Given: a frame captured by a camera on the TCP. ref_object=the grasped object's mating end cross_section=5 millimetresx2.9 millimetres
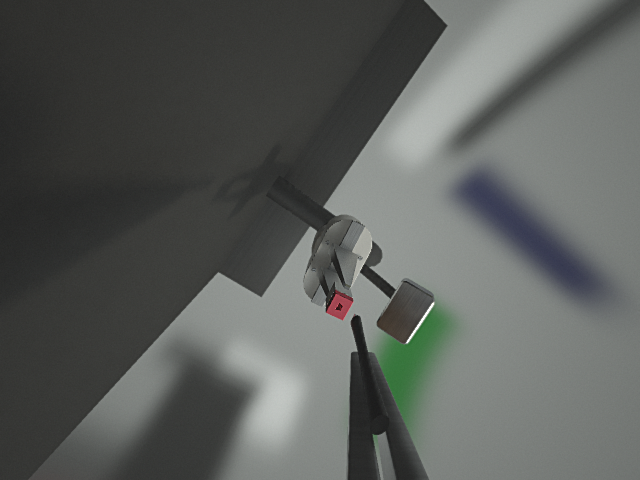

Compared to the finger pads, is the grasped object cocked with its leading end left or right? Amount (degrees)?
0 deg
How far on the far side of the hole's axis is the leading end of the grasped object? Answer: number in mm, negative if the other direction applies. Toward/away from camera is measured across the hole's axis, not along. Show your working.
Leading end at (354,317), hole at (339,307)
Gap along the axis ≈ 22.6 mm
Pushed straight in, it lands at (350,300)
Its miss has a component of 5.3 px closer to the camera
Scale that way ≈ 1.4 px/mm
Offset = 5.3 / 1.4 = 3.8 mm
=> -3.8
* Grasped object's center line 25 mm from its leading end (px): (360,343)
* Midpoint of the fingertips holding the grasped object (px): (362,354)
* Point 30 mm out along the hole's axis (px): (342,332)
